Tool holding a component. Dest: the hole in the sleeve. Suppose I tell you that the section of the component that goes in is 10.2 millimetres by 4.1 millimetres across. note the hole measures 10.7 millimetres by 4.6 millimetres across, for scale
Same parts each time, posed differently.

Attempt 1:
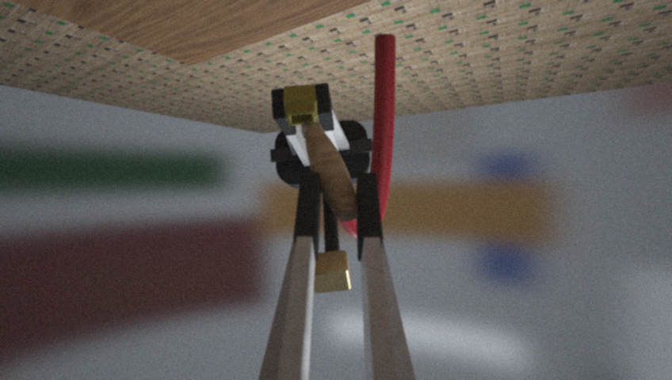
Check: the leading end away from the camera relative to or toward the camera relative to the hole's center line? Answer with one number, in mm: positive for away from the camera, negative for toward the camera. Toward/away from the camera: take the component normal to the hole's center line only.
+2.5

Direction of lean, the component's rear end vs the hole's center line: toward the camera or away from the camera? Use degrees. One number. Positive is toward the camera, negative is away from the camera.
+2

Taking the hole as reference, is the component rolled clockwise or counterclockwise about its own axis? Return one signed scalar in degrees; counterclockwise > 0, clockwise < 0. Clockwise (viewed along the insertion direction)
-9
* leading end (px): x=309, y=124
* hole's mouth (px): x=301, y=118
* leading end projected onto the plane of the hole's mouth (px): x=309, y=122
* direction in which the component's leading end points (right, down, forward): [-0.29, -0.71, 0.64]

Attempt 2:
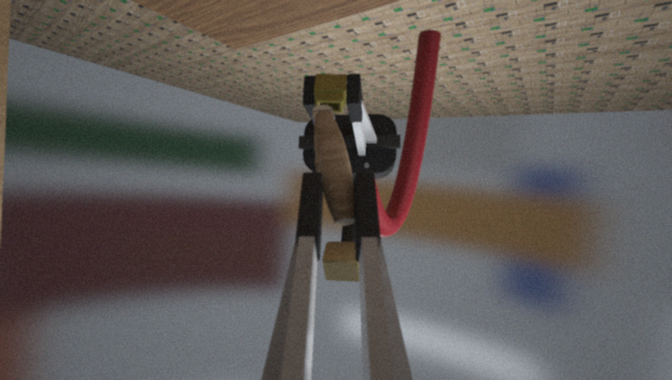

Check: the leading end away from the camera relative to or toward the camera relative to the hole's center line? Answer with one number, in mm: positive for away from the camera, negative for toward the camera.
-5.1

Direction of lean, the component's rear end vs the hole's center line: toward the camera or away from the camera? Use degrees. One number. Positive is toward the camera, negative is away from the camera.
-9

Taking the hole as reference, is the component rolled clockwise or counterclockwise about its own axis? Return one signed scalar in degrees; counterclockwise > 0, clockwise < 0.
-3
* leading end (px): x=321, y=106
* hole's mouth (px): x=329, y=106
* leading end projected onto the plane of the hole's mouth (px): x=322, y=97
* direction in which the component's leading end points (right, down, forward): [-0.17, -0.86, 0.48]

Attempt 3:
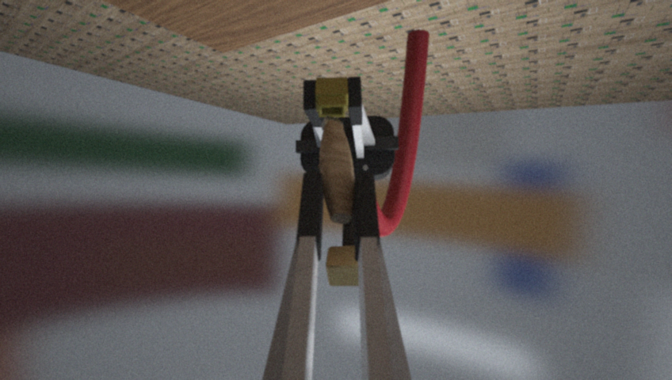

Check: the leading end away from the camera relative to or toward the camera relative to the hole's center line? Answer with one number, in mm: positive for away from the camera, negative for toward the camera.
+2.9

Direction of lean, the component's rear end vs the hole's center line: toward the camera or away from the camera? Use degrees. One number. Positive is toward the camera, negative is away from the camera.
0

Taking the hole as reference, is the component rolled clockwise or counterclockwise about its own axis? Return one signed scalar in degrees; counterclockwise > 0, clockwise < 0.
-24
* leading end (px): x=331, y=118
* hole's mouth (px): x=331, y=111
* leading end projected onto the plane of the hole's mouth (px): x=331, y=116
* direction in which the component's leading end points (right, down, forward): [-0.06, -0.77, 0.64]

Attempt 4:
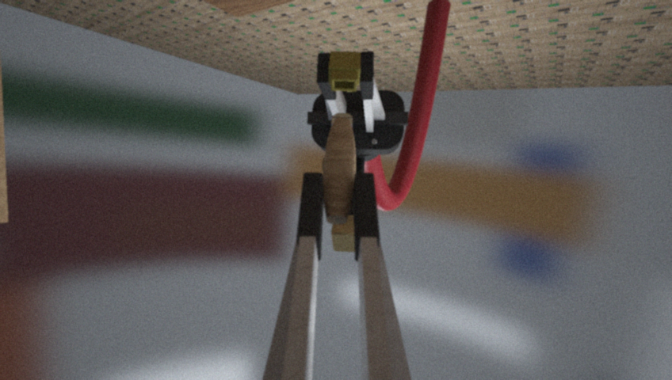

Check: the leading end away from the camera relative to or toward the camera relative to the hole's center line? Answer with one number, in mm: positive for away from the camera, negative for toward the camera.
+3.5

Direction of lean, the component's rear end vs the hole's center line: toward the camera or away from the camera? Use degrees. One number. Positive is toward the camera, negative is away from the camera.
+2

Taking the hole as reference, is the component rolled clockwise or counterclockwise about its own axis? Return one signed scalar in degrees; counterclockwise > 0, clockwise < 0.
+1
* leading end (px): x=342, y=114
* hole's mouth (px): x=343, y=85
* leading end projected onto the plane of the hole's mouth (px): x=343, y=90
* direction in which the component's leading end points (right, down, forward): [0.06, -0.80, 0.59]

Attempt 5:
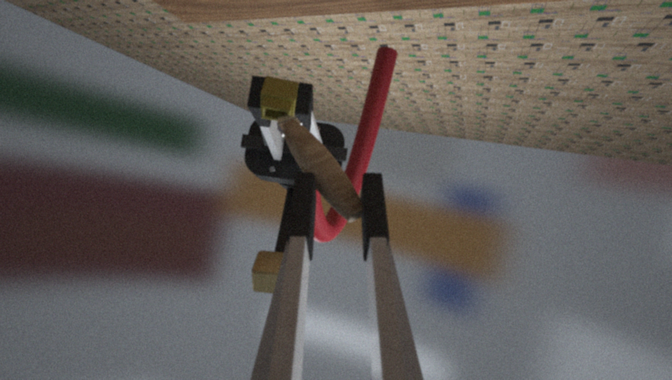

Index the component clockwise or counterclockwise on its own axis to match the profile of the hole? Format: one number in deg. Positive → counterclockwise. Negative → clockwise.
-6
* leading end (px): x=283, y=117
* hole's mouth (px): x=275, y=114
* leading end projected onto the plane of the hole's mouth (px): x=283, y=115
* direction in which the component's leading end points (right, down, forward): [-0.54, -0.73, 0.42]

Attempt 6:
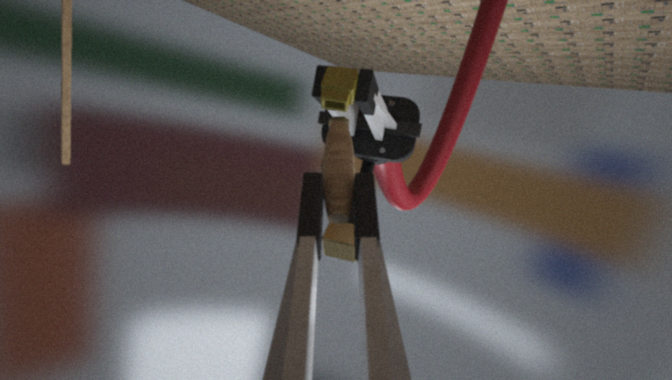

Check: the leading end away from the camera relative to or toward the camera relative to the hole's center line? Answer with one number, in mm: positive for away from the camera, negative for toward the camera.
+1.9

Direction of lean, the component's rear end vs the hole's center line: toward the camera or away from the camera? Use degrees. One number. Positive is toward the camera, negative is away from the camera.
+12

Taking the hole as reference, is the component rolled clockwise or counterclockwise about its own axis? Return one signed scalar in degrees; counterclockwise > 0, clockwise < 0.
0
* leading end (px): x=339, y=118
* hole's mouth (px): x=333, y=105
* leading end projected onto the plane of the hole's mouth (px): x=341, y=110
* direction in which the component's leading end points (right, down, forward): [0.02, -0.77, 0.63]

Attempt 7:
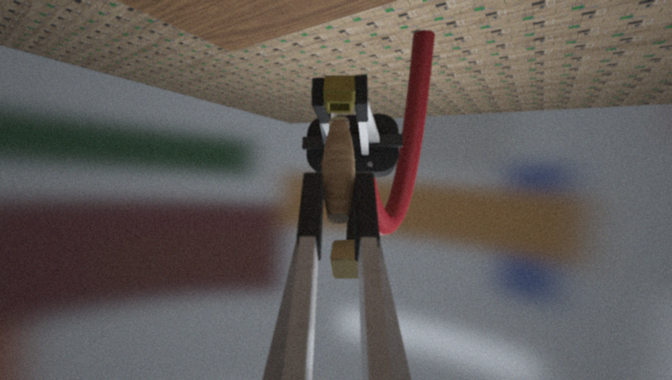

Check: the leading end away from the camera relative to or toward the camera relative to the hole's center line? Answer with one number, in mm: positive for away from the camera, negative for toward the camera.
0.0

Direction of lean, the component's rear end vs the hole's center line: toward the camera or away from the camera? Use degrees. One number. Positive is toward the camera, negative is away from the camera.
0

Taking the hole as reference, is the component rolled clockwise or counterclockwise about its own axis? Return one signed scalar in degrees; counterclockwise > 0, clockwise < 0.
0
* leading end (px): x=339, y=118
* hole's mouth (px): x=339, y=107
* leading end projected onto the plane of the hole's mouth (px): x=339, y=107
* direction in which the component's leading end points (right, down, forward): [0.02, -0.77, 0.63]
